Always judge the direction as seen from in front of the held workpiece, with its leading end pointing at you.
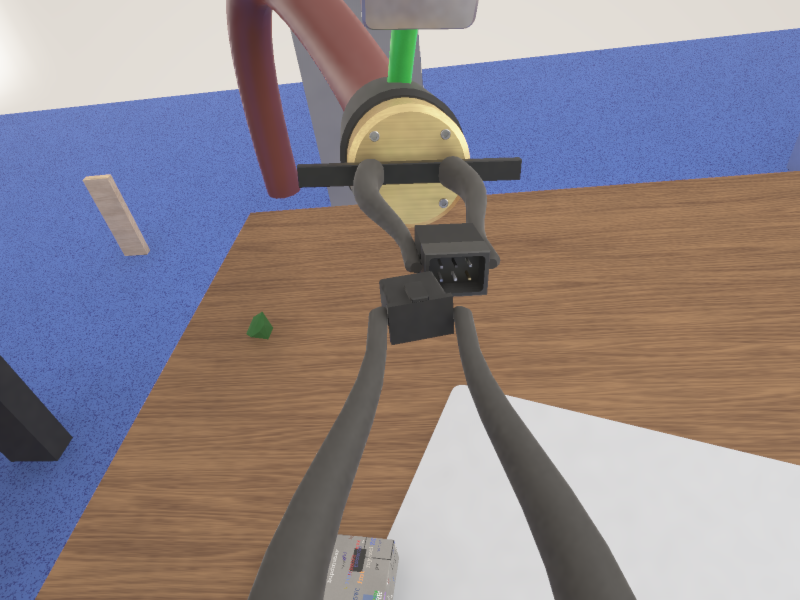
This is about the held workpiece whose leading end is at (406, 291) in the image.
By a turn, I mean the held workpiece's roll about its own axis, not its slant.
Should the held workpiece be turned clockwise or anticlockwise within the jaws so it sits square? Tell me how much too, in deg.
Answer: anticlockwise, 4.1°

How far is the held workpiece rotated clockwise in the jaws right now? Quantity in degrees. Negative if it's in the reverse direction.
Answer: 4.1
